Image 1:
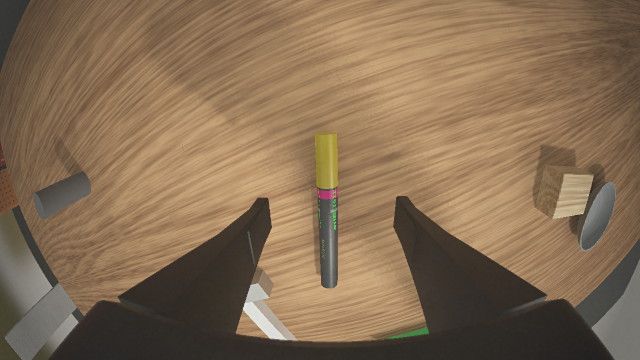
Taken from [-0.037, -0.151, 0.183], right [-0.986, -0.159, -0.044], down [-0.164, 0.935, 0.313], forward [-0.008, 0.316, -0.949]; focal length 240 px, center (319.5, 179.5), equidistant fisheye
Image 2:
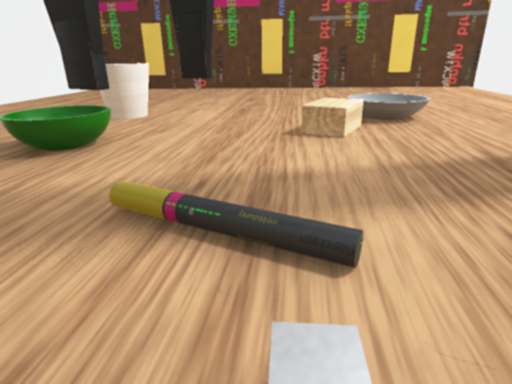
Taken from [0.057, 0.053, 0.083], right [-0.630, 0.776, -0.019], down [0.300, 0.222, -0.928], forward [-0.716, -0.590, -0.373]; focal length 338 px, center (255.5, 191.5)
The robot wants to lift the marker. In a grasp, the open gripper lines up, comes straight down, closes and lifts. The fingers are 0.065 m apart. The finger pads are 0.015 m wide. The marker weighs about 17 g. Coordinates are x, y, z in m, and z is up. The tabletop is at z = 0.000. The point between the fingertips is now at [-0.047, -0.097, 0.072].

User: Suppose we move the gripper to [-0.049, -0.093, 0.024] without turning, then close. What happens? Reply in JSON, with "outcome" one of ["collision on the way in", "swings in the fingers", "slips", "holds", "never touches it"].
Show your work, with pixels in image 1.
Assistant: Open fingertips: [288, 189] and [379, 188]
Their height above the table: 0.024 m
Way in: clear.
Between the pads: nothing. They close 0.008 m short of it.
Answer: {"outcome": "never touches it"}

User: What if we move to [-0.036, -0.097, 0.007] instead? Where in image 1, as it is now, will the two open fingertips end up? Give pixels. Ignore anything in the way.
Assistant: [276, 174] and [360, 172]

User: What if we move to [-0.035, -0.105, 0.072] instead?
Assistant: [250, 195] and [377, 194]

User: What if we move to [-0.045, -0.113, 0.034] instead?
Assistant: [282, 165] and [382, 164]

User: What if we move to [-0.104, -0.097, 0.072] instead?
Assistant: [375, 230] and [478, 223]
